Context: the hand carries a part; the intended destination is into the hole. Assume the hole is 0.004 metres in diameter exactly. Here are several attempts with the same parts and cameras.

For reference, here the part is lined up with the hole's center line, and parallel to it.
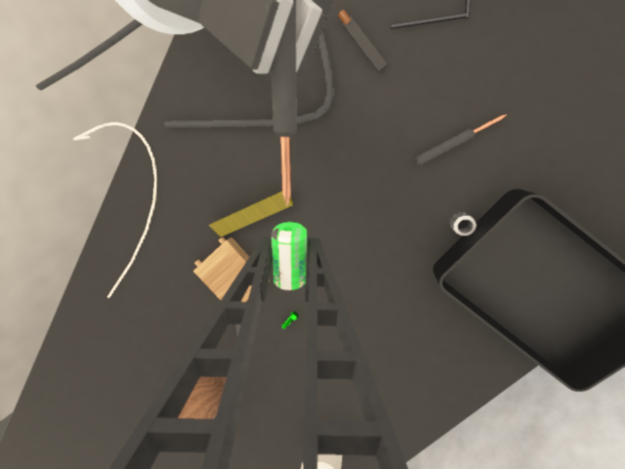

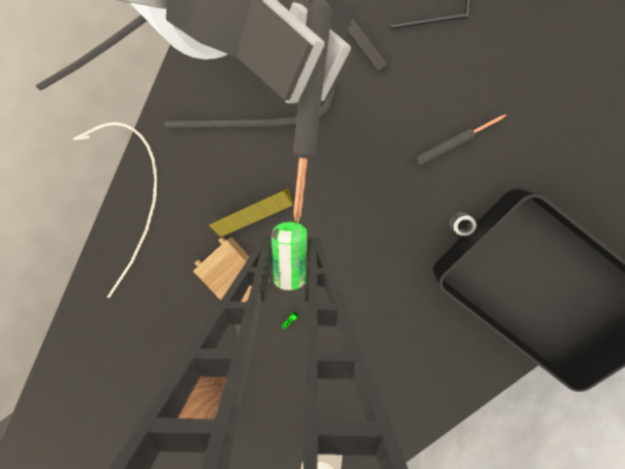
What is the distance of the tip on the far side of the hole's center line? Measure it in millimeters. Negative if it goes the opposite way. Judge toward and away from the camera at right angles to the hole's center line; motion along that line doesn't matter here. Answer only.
-1.2
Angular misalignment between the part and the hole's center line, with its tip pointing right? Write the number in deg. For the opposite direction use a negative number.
-7
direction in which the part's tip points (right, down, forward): [-0.12, 0.94, 0.31]

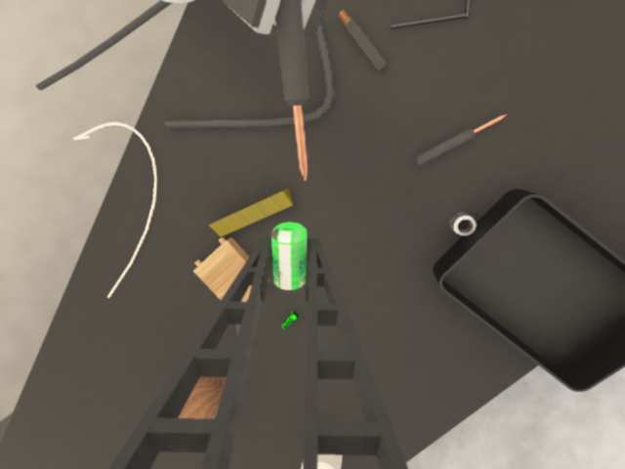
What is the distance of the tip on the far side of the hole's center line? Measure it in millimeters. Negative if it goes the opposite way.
-0.9
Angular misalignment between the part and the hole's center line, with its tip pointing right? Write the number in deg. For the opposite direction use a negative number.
+6
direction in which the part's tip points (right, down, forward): [0.09, 0.88, 0.47]
